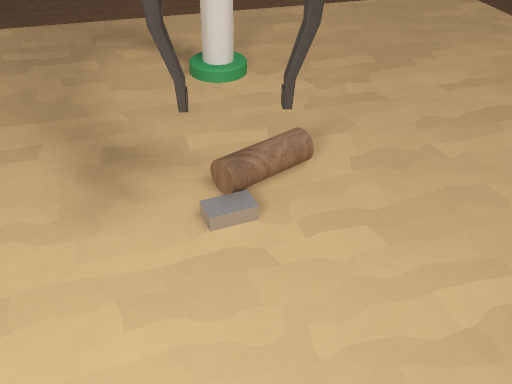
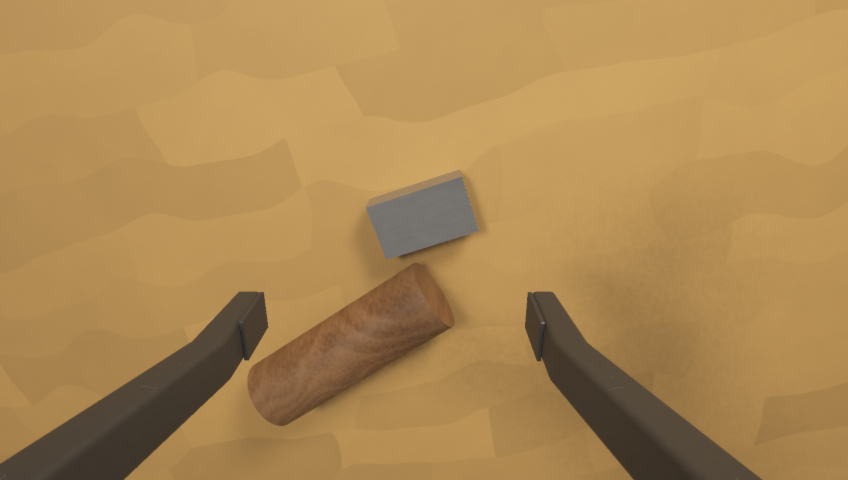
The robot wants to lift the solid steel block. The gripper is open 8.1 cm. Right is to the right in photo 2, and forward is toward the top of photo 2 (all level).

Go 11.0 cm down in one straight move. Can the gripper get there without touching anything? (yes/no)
yes
